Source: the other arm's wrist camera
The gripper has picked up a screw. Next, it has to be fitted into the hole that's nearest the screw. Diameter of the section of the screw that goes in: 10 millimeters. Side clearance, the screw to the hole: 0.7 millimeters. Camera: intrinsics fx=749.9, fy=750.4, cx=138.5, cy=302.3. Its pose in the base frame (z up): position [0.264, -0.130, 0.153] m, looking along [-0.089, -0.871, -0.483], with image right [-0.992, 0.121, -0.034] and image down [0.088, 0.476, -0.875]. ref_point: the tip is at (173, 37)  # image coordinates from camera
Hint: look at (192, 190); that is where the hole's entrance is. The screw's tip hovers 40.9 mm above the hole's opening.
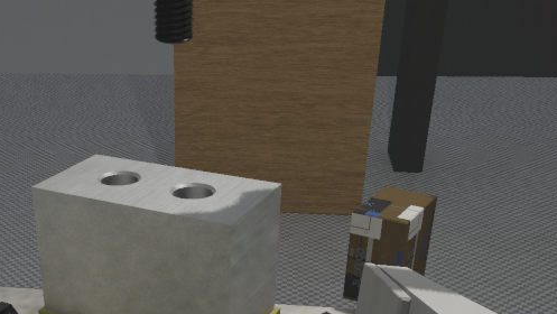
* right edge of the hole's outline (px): (213, 190)
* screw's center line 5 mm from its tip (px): (173, 17)
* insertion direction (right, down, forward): [0.03, 0.88, 0.48]
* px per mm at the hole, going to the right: 3.6
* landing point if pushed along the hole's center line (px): (175, 190)

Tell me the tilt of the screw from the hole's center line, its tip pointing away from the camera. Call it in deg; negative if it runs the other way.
9.6

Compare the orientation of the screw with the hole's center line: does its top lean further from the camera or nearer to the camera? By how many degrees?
nearer, 9.6°

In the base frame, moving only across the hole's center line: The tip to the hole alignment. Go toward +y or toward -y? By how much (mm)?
+y, 1 mm

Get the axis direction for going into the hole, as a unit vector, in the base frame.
[0.00, 0.00, -1.00]

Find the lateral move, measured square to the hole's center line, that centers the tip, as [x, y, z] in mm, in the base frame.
[-4.7, 1.1, 0.0]

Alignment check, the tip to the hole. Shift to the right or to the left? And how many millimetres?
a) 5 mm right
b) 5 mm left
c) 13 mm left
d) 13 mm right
a

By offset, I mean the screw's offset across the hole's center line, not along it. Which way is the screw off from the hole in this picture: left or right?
left

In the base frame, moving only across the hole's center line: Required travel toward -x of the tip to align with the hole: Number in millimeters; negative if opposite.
5

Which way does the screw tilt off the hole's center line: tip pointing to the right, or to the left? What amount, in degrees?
left, 0.4°

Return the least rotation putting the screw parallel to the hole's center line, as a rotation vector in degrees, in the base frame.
[9, -1, 0]
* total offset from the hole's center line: 5 mm
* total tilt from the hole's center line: 9.6°
